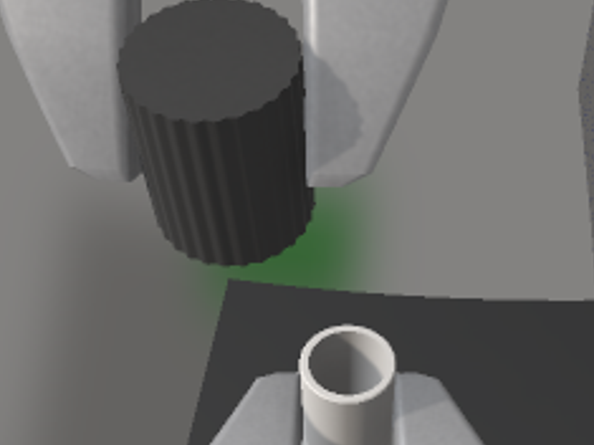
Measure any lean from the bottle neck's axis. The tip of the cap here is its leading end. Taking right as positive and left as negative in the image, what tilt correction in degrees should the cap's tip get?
-2°
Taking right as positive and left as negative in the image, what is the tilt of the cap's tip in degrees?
2°
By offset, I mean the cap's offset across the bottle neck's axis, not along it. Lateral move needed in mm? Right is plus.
11.0 mm
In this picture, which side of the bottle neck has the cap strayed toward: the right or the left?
It has strayed toward the left.
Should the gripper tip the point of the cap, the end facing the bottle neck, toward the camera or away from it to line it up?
Toward the camera
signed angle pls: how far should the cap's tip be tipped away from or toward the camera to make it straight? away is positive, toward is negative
-2°
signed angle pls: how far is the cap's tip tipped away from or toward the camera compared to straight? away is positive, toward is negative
+2°
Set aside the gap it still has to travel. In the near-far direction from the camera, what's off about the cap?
It's too far from the camera.
